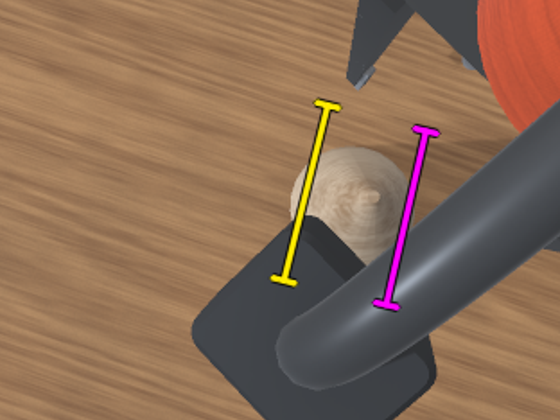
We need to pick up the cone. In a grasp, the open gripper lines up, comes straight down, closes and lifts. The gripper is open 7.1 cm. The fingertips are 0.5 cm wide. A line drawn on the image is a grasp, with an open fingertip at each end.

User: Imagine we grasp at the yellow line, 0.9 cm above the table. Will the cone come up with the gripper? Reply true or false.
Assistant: false
